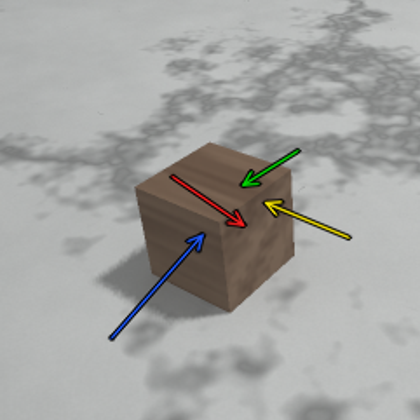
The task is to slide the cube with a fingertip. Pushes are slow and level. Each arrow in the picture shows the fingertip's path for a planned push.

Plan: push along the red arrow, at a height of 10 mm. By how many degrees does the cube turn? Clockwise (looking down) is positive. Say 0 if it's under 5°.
48

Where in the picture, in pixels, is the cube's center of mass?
[219, 223]

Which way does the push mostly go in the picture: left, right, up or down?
right

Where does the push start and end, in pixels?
From [172, 176] to [243, 225]
